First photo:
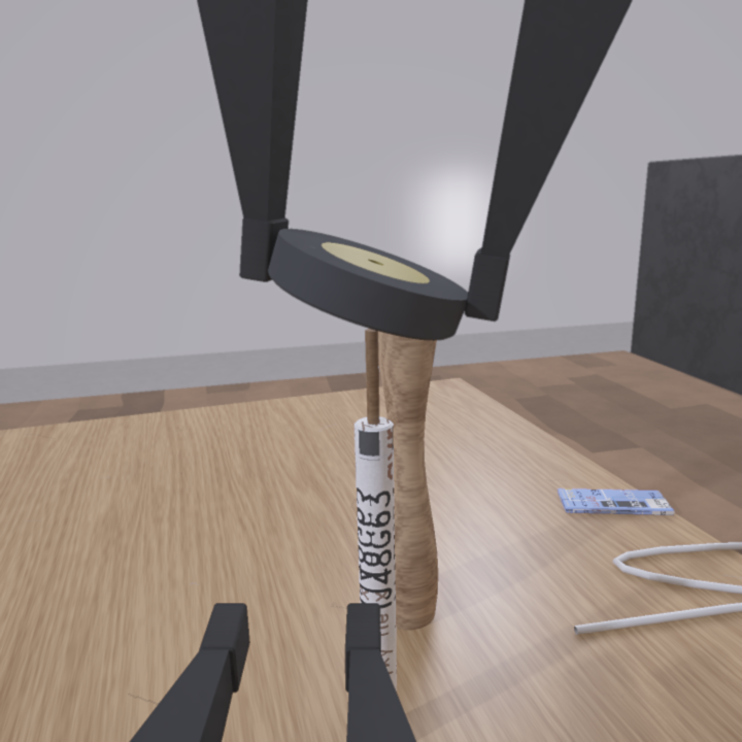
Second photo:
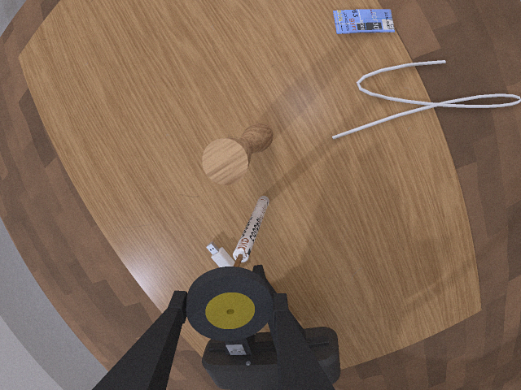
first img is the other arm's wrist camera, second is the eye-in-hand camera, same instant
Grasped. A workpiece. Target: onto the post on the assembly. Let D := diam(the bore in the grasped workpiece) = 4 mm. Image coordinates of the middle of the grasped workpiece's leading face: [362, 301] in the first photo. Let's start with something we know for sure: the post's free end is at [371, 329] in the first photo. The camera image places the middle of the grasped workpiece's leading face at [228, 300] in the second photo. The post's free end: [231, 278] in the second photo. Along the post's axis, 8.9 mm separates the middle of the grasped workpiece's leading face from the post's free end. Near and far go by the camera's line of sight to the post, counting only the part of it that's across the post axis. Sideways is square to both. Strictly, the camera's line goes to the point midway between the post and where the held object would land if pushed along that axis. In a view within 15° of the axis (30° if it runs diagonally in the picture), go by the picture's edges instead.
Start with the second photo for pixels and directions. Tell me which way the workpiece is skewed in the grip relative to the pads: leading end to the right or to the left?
Left

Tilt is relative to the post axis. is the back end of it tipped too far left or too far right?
right

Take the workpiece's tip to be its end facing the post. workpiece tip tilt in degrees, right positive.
-18

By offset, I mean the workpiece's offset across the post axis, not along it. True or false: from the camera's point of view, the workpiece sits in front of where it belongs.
False

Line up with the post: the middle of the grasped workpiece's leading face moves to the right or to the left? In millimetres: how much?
Left, 3.3 mm

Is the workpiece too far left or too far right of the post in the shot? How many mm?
Right, 3.3 mm

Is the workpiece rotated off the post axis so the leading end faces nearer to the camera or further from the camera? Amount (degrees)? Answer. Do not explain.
Further, 8°

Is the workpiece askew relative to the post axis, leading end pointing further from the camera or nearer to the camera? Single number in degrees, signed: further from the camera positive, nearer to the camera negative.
8
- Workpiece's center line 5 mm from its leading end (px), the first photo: [369, 282]
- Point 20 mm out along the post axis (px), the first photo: [369, 251]
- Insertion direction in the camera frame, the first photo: [0.02, 0.96, 0.27]
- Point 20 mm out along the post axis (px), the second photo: [221, 300]
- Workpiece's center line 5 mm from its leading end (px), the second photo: [229, 306]
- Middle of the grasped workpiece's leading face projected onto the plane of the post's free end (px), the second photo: [232, 291]
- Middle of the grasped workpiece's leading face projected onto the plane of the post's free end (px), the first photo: [363, 337]
